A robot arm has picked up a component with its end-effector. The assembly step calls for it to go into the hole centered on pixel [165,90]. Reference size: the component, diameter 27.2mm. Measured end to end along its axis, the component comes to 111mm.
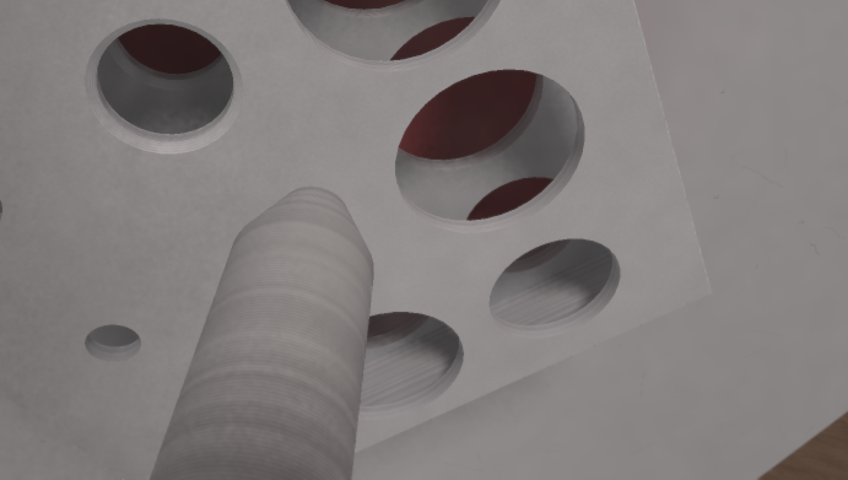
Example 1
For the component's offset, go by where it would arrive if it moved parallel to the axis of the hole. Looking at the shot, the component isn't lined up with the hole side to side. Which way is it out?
Right

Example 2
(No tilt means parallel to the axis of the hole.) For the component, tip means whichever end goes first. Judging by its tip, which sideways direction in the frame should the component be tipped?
Left

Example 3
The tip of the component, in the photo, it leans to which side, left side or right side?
right

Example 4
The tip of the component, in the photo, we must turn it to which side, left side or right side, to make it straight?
left

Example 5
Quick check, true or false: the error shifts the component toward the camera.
False

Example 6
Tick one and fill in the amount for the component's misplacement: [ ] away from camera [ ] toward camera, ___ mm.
Away from camera, 15.1 mm
